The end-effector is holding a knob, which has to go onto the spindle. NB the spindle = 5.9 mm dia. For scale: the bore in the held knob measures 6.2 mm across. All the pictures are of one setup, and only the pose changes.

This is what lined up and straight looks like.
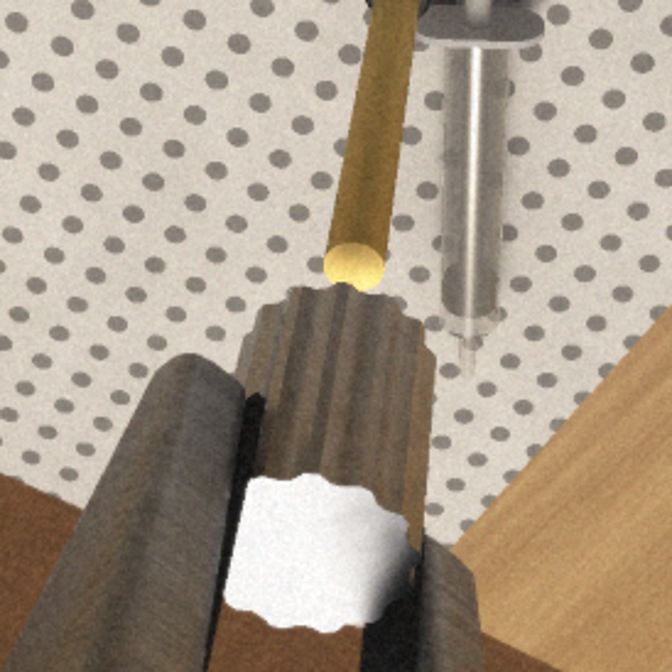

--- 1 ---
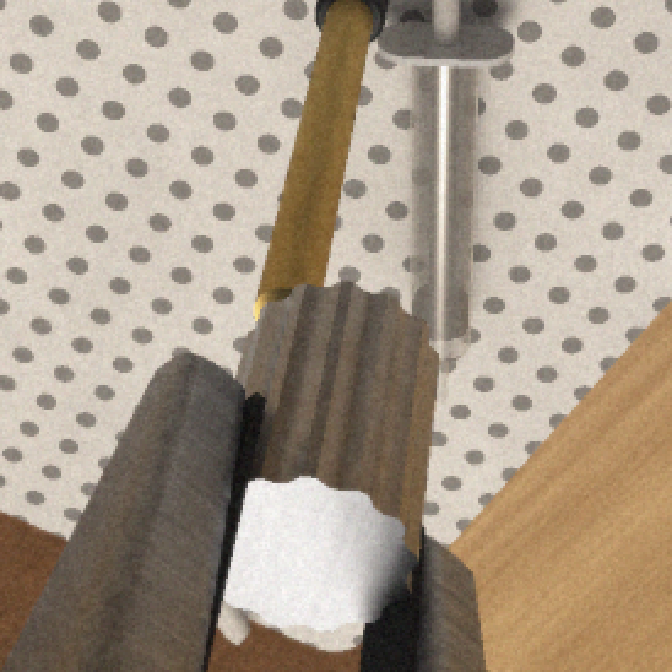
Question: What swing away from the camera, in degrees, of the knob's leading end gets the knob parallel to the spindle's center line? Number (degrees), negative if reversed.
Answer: +1.3
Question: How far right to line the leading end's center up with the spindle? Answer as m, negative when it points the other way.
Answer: -0.0057
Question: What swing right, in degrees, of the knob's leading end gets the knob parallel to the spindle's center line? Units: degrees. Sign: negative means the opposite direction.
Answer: -1.1
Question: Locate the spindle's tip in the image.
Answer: (285, 313)
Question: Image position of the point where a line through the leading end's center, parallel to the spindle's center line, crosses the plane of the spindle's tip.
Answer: (348, 319)

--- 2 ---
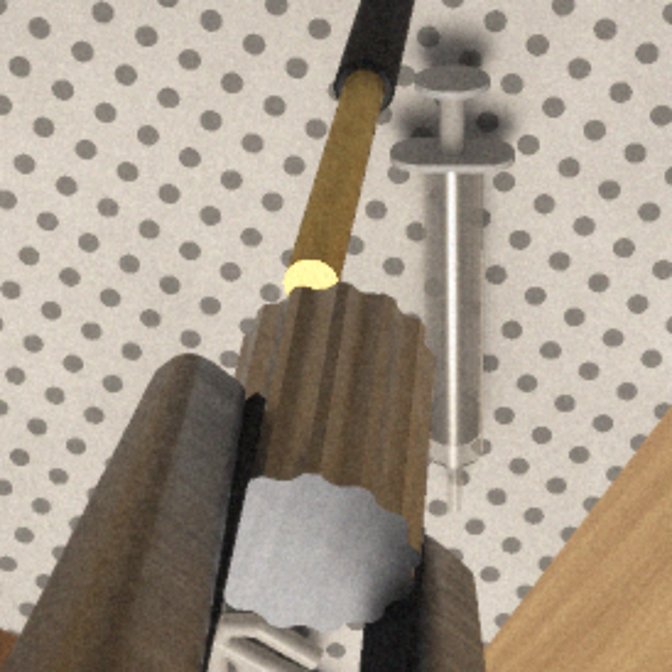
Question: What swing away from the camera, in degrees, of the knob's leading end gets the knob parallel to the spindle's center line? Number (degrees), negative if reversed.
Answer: +9.0
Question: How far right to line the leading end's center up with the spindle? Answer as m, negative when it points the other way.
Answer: -0.0043
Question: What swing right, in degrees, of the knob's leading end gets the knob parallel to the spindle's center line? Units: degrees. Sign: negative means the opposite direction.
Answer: +2.3
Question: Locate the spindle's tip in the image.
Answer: (311, 284)
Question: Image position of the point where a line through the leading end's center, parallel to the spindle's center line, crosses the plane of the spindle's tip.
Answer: (368, 222)

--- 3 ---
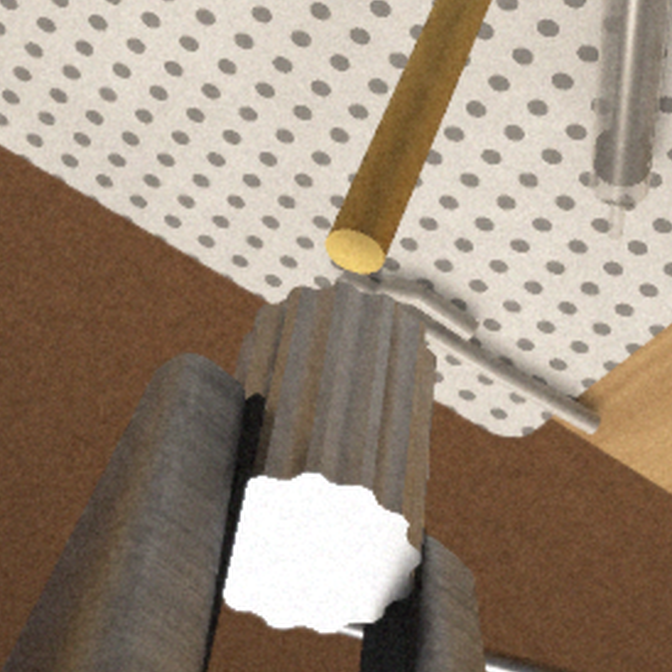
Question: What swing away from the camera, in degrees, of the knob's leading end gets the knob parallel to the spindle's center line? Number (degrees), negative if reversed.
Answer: -14.3
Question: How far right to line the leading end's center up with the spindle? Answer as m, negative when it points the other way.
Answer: -0.0025
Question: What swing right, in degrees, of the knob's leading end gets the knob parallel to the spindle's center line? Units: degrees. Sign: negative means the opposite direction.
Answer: +8.8
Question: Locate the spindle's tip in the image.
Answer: (354, 251)
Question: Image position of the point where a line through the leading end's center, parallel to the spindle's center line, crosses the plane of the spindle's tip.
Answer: (380, 257)

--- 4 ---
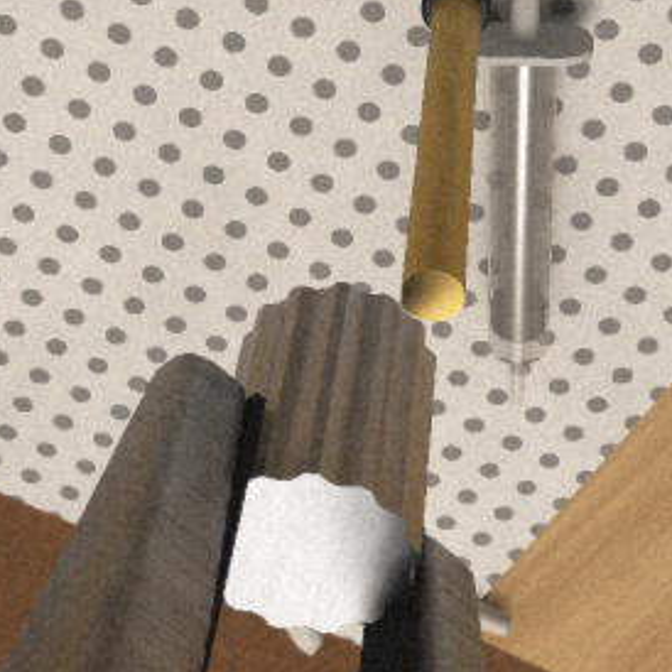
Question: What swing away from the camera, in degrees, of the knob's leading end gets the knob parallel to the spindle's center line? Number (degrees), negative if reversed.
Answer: +0.7
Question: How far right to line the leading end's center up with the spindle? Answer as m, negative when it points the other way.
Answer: +0.0076
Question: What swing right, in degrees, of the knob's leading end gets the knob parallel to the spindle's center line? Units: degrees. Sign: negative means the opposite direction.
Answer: -0.1
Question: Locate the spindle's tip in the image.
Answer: (432, 296)
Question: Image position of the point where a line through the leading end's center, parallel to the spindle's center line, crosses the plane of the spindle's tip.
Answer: (346, 311)

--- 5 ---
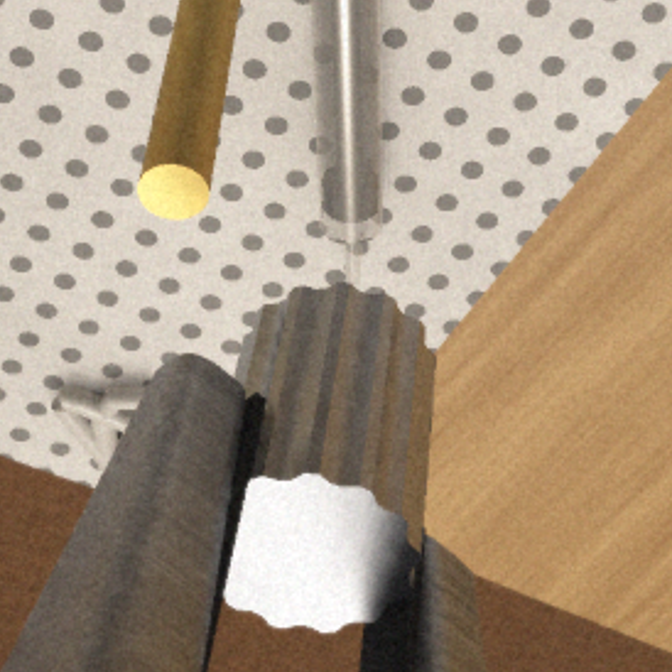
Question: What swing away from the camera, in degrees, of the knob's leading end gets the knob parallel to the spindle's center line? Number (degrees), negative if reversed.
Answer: -3.6
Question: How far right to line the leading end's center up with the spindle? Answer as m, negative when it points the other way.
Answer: -0.0154
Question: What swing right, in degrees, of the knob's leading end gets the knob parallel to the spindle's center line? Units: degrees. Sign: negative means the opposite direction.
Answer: -4.9
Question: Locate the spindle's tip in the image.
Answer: (173, 192)
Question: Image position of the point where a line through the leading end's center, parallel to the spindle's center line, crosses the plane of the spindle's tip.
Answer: (339, 337)

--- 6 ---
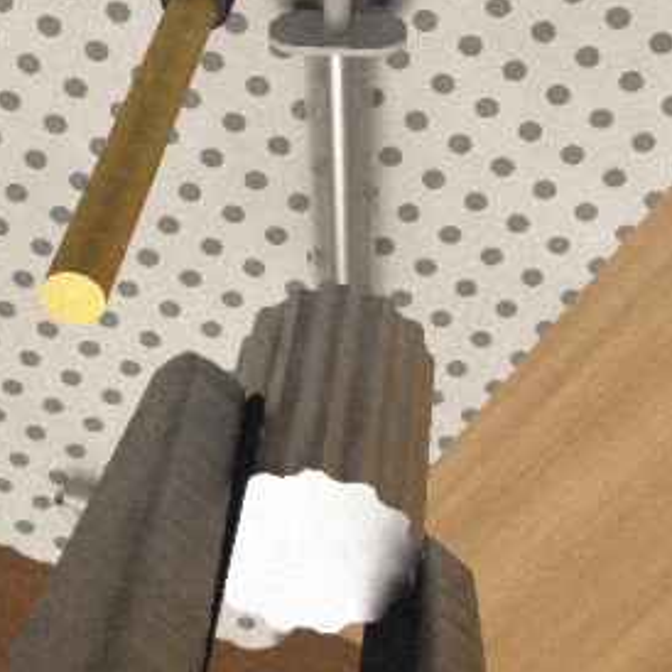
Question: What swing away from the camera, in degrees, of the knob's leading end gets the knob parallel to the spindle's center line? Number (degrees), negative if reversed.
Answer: -1.4
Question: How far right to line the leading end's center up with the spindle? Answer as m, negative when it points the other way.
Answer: -0.0238
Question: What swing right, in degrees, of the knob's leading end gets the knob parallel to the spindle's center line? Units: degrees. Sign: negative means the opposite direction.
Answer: +0.2
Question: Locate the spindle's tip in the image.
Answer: (72, 298)
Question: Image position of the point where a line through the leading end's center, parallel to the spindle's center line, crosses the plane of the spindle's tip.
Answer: (340, 344)

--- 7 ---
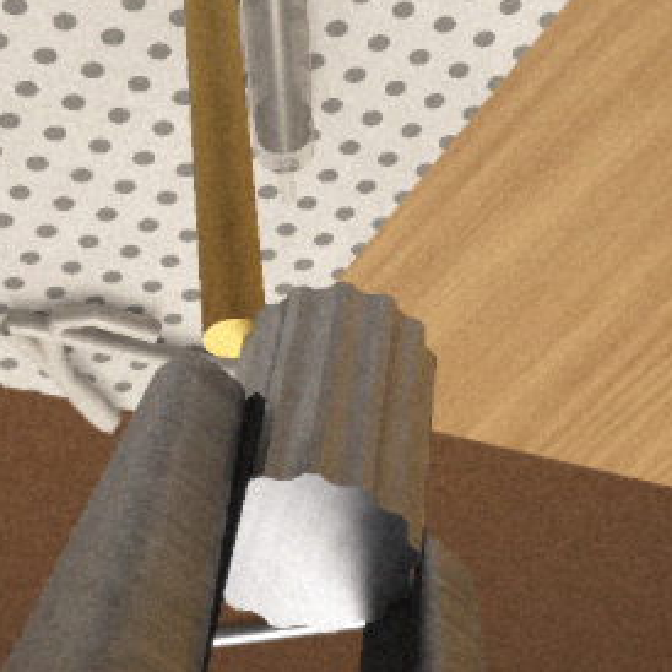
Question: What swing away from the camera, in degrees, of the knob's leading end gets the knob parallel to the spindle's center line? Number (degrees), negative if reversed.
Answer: -14.4
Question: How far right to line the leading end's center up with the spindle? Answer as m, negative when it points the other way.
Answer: -0.0089
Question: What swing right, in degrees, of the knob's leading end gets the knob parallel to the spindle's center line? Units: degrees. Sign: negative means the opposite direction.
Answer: -11.8
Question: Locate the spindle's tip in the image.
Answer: (235, 338)
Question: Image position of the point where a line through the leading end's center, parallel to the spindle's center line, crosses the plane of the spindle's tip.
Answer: (333, 318)
